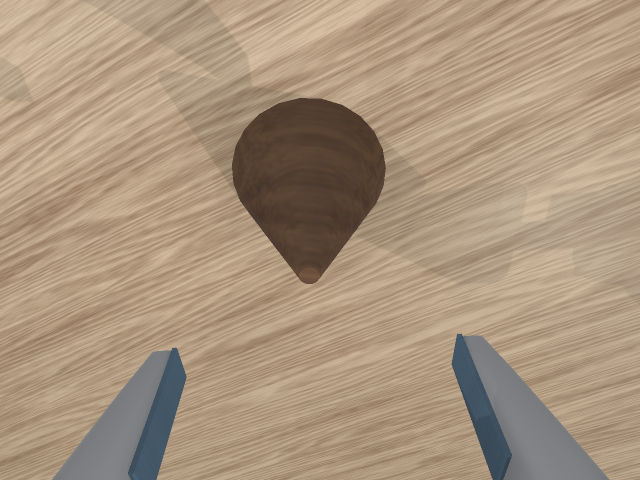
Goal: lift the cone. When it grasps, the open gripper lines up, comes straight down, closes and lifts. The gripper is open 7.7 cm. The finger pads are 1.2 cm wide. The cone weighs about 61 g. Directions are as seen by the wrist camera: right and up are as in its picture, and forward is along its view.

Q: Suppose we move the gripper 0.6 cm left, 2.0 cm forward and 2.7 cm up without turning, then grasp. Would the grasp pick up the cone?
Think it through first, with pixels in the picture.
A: Open fingertips: [182, 263] and [415, 251]
Their height above the table: 6.3 cm
Way in: clear.
The fingers overlap it by 1.1 cm from their tips.
Width at the pads: 1.5 cm
Once gripped, the pads press on it about 25° from head-on.
Weight: about 61 g
Center of mass: [309, 196], 0.0 cm horizontally from the middle of where it's gripped
The pads can hold that.
Answer: Yes.

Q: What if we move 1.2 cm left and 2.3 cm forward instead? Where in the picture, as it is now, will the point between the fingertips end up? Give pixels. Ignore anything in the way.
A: [282, 336]

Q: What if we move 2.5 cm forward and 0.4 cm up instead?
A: [318, 324]
